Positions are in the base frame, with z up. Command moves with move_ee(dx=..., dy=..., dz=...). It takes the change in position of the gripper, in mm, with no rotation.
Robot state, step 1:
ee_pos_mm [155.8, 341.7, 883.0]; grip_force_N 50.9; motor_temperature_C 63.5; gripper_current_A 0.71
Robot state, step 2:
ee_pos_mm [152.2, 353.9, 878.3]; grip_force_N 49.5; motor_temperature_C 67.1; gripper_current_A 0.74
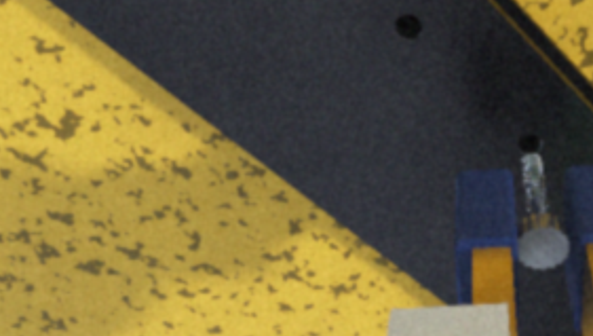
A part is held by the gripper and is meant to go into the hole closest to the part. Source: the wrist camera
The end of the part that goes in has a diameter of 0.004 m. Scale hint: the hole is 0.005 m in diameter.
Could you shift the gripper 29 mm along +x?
move_ee(dx=29.0, dy=0.0, dz=0.0)

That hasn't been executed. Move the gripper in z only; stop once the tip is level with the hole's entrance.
move_ee(dx=0.0, dy=0.0, dz=-6.4)

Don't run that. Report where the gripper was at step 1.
[155.8, 341.7, 883.0]
